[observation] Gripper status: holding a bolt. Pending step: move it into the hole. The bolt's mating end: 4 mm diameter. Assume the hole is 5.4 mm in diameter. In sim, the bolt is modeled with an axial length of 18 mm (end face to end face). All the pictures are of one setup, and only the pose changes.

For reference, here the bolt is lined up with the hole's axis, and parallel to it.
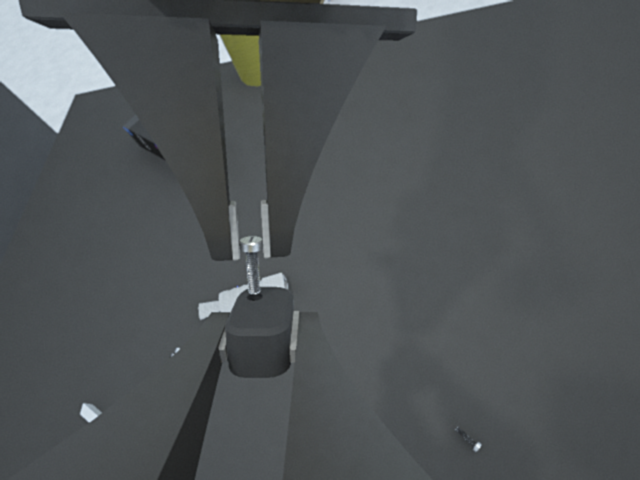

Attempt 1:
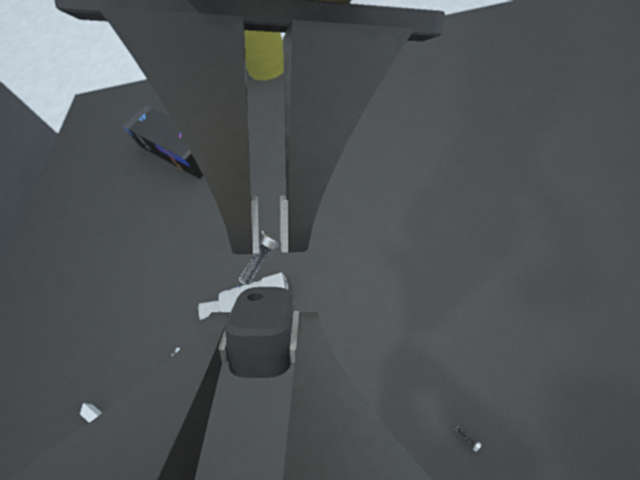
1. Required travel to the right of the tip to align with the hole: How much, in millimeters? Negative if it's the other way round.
3.2
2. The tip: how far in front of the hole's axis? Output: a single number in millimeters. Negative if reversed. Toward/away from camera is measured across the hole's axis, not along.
-1.8
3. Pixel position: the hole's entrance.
(254, 296)
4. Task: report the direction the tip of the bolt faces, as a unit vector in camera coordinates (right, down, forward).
[-0.54, 0.82, 0.19]

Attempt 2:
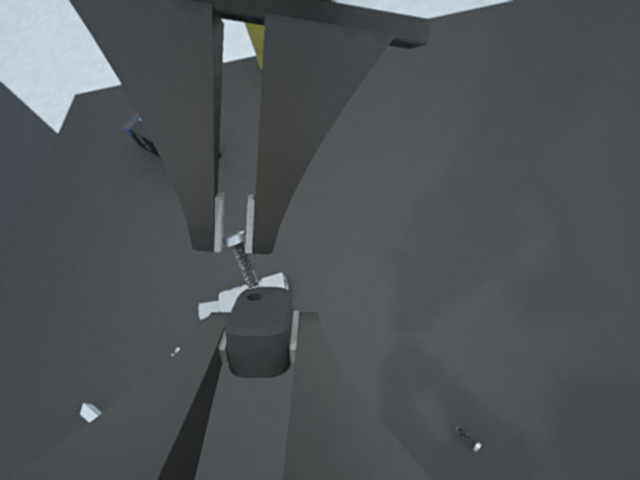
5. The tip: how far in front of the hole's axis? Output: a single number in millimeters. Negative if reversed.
2.3
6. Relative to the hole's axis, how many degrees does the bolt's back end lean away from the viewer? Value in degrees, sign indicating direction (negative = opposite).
11
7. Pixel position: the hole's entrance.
(254, 296)
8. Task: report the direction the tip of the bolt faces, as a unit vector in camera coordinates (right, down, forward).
[0.33, 0.92, 0.20]

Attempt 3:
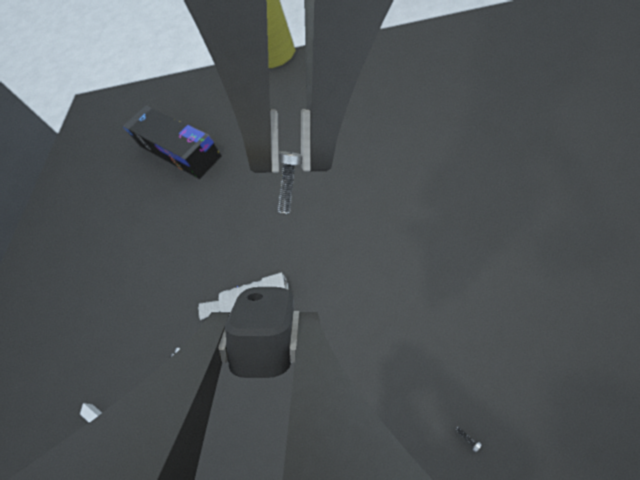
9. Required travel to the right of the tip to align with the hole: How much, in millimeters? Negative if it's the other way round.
-10.8
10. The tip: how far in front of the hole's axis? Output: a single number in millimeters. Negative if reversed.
-1.3
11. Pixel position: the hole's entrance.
(254, 296)
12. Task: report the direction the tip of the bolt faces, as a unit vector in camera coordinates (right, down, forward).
[-0.13, 0.94, 0.31]

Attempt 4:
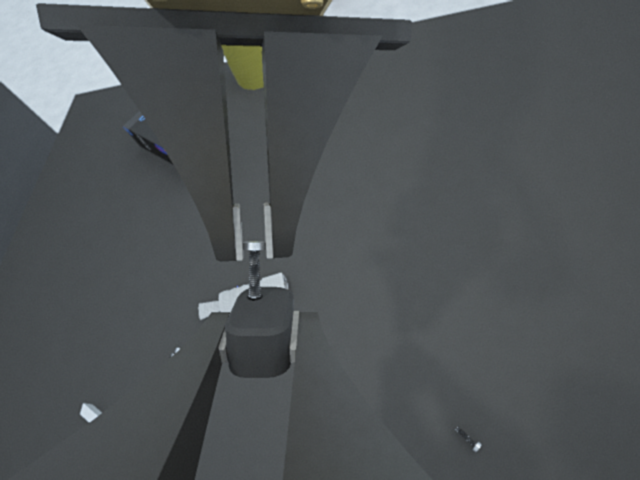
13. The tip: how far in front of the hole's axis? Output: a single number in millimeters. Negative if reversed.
1.3
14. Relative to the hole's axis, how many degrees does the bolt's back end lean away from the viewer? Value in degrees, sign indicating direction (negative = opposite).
19
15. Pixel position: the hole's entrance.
(254, 296)
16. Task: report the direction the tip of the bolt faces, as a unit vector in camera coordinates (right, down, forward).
[0.00, 1.00, 0.00]

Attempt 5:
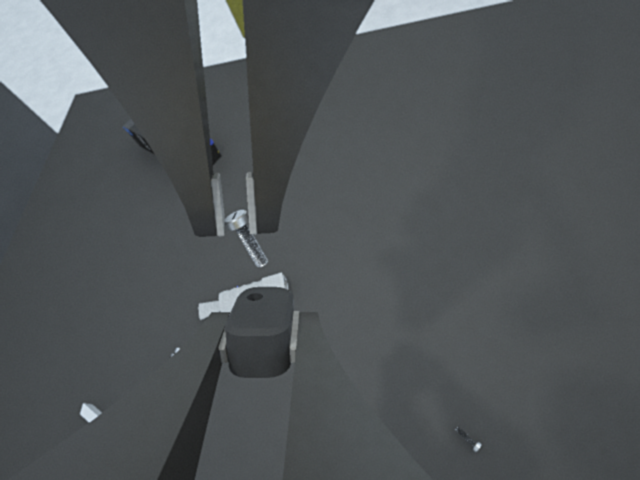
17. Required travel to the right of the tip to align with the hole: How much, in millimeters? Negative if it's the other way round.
-3.2
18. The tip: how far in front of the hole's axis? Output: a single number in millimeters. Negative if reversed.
1.3
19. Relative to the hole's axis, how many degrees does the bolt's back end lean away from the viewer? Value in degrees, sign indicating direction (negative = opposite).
-4
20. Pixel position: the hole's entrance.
(254, 296)
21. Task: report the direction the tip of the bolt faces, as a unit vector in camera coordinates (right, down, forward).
[0.39, 0.81, 0.44]
